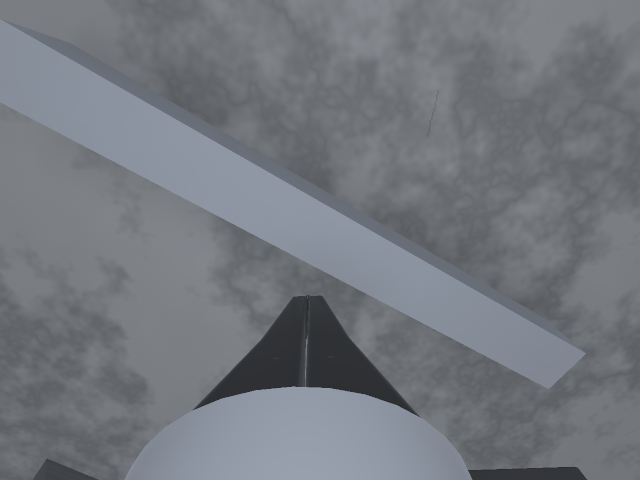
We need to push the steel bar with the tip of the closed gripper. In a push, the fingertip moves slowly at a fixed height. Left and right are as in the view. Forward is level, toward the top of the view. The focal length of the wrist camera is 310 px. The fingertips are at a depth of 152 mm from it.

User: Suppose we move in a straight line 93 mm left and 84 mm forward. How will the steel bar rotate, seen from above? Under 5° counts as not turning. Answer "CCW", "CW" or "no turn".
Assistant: no turn
